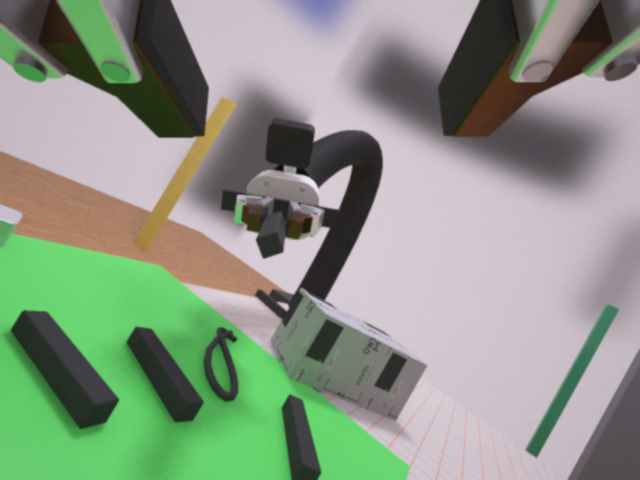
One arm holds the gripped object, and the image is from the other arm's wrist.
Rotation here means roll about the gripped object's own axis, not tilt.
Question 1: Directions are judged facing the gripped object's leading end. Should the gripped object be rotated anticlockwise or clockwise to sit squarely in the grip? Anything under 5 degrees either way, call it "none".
Clockwise
